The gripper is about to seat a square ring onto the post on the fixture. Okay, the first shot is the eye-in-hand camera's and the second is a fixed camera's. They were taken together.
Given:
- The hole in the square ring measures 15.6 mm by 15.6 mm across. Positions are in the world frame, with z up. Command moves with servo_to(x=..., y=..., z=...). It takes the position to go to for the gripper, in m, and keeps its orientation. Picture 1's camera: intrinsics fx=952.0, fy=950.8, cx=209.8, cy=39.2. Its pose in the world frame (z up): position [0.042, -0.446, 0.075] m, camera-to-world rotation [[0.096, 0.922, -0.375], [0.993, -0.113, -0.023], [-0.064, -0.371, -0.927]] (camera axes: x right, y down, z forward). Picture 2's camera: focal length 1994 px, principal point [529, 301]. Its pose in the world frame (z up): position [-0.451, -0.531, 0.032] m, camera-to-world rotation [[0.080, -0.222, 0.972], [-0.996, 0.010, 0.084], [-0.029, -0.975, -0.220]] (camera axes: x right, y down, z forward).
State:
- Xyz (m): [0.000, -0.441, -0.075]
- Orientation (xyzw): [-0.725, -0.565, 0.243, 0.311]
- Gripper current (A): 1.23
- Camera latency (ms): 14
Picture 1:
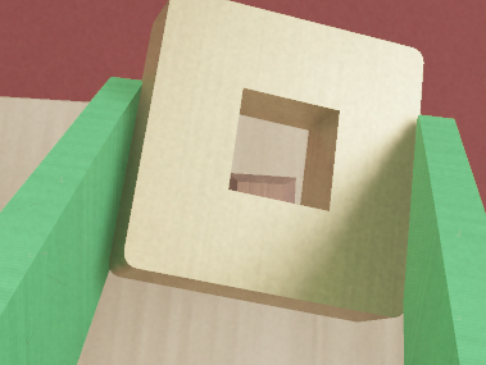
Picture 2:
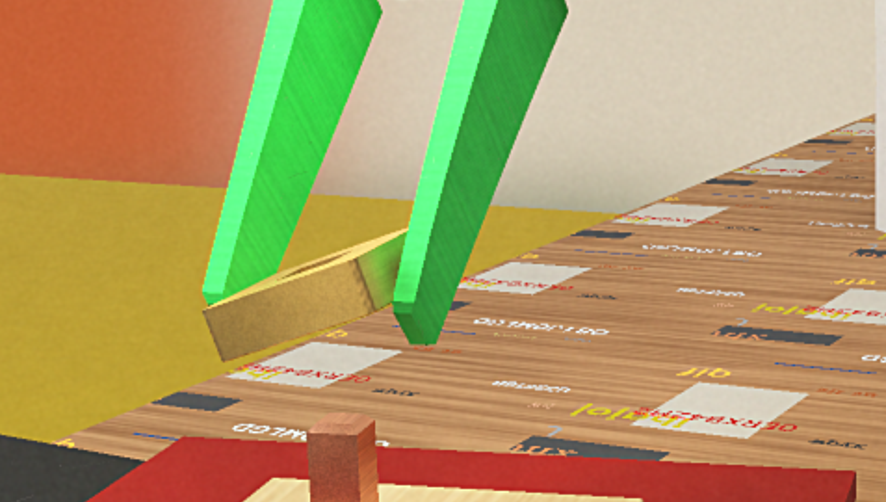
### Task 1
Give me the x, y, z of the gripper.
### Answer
[0.000, -0.441, -0.075]
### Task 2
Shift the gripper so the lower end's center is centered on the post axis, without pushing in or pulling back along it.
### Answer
servo_to(x=0.001, y=-0.441, z=-0.075)
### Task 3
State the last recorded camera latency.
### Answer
14 ms
